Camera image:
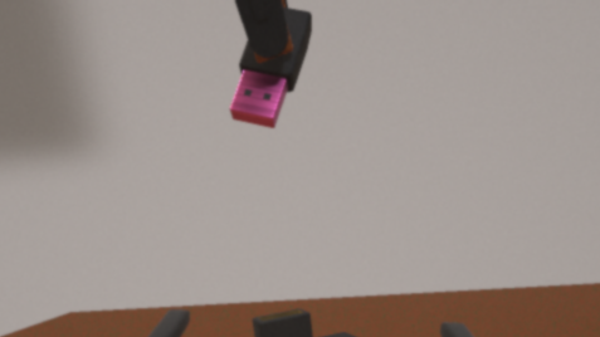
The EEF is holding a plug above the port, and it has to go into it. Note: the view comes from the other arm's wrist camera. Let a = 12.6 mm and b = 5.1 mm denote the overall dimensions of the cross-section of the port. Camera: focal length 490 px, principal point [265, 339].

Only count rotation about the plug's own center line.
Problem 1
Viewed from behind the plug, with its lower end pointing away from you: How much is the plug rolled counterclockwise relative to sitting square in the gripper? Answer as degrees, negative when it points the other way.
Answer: -12
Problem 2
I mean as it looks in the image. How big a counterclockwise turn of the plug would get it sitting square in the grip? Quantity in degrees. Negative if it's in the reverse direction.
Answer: -12
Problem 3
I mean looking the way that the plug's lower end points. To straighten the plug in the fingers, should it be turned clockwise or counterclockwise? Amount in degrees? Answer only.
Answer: Counterclockwise, 12 degrees
